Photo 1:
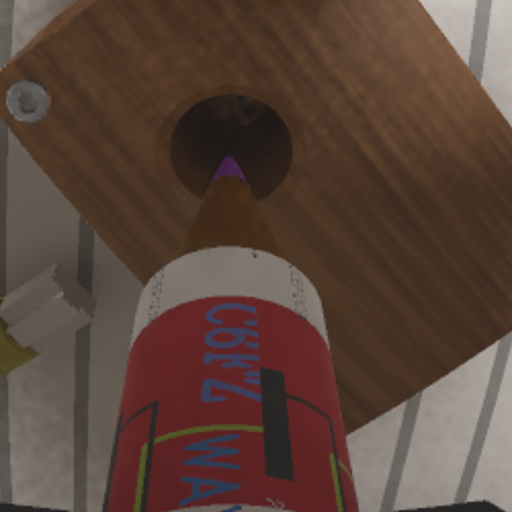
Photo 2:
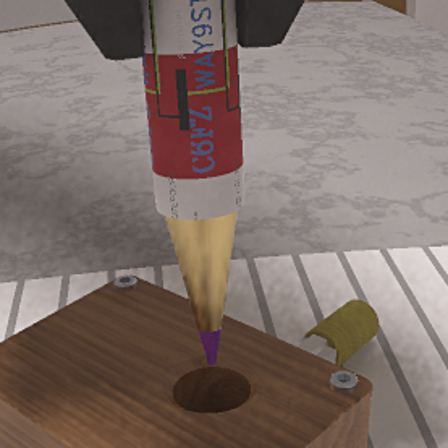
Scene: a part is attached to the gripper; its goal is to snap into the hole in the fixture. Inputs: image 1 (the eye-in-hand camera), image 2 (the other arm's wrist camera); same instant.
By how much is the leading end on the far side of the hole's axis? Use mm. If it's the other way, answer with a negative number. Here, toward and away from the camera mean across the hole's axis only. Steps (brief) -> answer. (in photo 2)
Photo 2: leading end at [212, 362], hole at [211, 382]
Photo 1: leading end at [229, 162], hole at [231, 157]
Let g be the gap along the axis, d the offset away from photo 2's camera, and s the offset to the right in photo 2
s ≈ 0.5 mm
In photo 2 it looks 4.1 mm out along the axis: 0.8 g + 0.6 d = 4.1
In photo 1 it looks 0.7 mm out along the axis: 0.36 g + 0.92 d - 0.13 s = 0.7
Solving: g = 6.4 mm, d = -1.7 mm
=> -1.7
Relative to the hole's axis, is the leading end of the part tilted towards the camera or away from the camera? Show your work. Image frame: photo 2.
If it were straight, the part would be seen about 55° from end-on
It's seen about 58° from end-on
Its rear end leans 58 - 55 = 3° away from the camera, so its leading end points towards the camera
=> towards
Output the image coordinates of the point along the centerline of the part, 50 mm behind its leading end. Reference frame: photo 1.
[230, 434]
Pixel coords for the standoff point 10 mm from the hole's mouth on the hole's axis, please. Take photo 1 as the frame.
[230, 185]
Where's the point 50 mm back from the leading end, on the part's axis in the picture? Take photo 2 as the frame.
[194, 125]
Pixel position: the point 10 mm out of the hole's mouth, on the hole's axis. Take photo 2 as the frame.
[208, 343]
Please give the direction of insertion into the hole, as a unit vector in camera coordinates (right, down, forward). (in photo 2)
[0.04, 0.77, 0.63]
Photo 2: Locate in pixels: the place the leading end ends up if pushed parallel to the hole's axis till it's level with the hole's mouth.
[213, 387]
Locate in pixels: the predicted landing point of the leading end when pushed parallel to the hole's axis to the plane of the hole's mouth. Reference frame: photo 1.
[229, 145]
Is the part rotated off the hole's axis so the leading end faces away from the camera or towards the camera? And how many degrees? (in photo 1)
towards, 4°
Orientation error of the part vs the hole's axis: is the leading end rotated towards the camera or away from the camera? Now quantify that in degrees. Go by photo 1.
towards, 4°
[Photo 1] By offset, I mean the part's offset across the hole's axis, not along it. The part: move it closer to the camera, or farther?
Farther
